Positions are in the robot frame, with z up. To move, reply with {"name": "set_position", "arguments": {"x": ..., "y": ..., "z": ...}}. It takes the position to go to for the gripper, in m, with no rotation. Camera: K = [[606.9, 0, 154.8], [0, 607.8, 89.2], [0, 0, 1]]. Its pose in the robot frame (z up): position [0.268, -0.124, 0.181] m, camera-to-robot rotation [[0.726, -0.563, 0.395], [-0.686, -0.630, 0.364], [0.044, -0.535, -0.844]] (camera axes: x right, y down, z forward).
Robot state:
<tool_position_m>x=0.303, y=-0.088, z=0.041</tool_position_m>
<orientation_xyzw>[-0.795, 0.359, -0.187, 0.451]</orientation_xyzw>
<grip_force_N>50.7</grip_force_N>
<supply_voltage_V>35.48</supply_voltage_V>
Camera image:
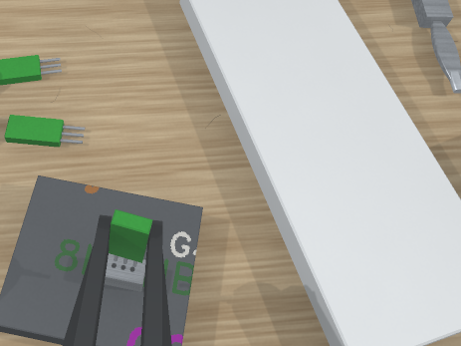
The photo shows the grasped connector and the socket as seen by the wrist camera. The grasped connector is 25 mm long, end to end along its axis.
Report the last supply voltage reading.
35.48 V

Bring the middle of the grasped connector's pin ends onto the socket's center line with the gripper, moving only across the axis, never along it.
{"name": "set_position", "arguments": {"x": 0.304, "y": -0.086, "z": 0.041}}
